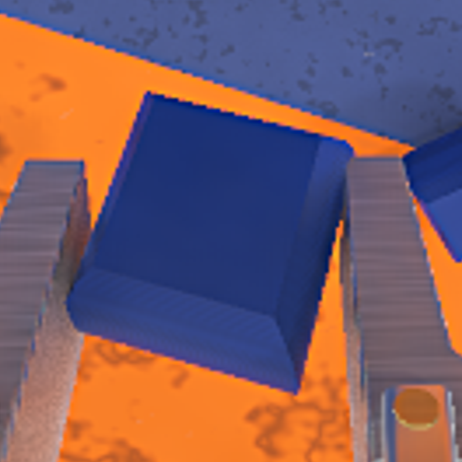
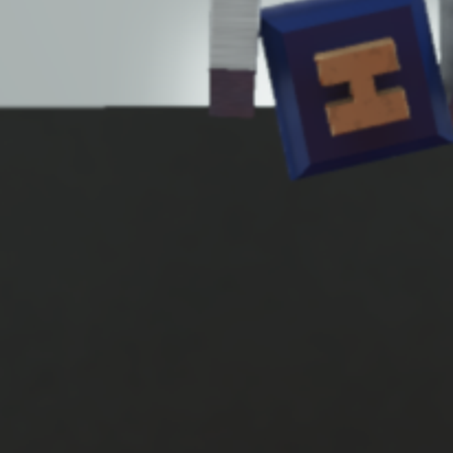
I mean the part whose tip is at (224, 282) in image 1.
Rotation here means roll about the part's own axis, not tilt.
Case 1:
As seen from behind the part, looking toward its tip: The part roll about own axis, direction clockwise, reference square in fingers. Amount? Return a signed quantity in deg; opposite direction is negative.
15.5

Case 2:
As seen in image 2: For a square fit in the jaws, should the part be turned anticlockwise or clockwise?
Clockwise

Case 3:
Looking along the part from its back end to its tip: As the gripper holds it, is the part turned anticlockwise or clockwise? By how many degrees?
15.5 degrees clockwise
